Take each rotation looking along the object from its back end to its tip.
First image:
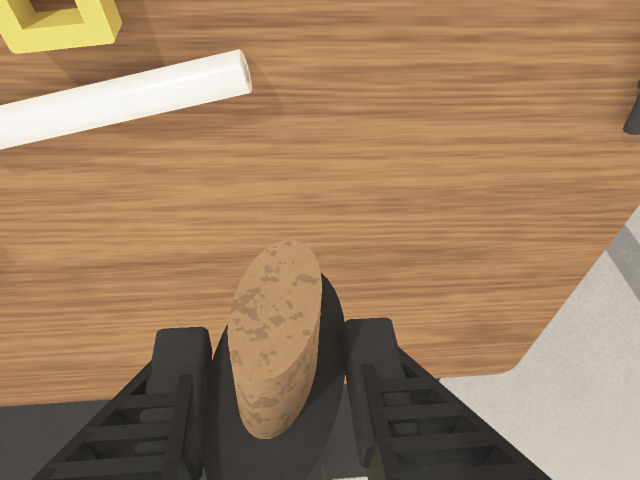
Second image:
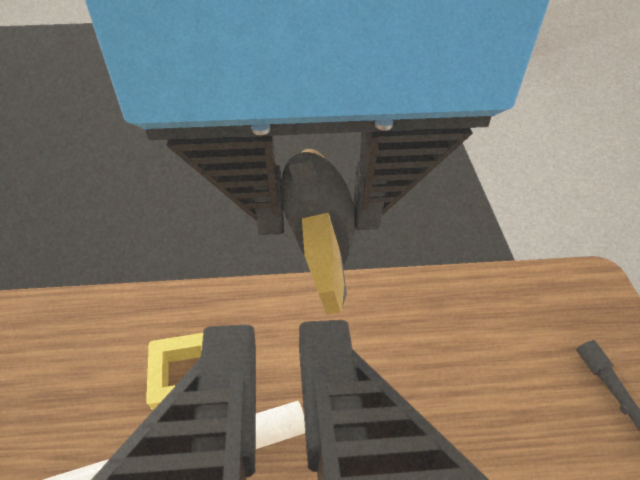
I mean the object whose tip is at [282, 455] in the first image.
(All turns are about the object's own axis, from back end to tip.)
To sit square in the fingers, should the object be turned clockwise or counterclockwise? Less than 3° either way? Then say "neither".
Counterclockwise
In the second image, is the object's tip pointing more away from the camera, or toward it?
Toward
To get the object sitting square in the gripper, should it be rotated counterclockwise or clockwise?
Counterclockwise
